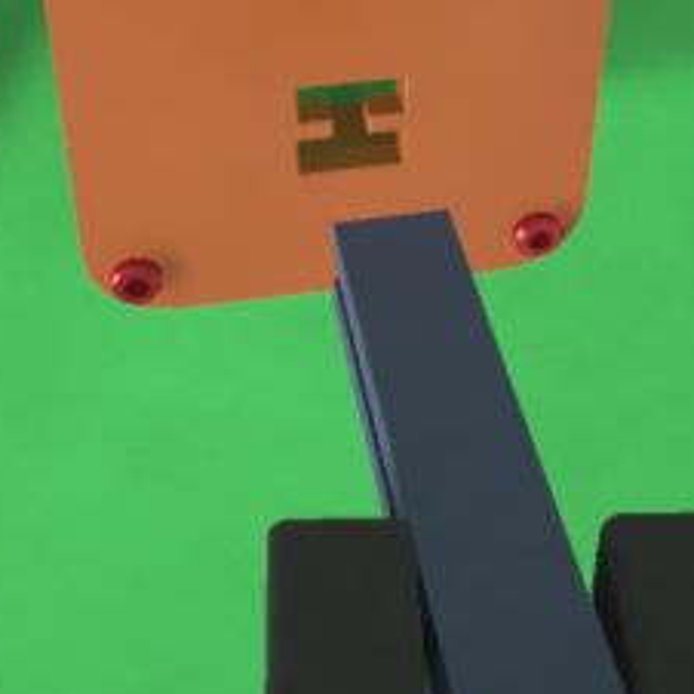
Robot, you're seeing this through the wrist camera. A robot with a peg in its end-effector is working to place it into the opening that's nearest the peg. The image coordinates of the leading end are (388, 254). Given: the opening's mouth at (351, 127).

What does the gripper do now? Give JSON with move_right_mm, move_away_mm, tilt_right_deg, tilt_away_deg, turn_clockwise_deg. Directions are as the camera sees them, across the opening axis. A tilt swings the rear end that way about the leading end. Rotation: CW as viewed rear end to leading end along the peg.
{"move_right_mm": -0.1, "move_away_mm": 0.3, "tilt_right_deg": 0, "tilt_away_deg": 0, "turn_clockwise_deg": 0}
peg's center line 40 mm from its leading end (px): (510, 666)
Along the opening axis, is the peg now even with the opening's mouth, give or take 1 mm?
no
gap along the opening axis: 19.3 mm
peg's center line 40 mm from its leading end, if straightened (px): (506, 666)
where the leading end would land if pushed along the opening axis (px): (351, 125)
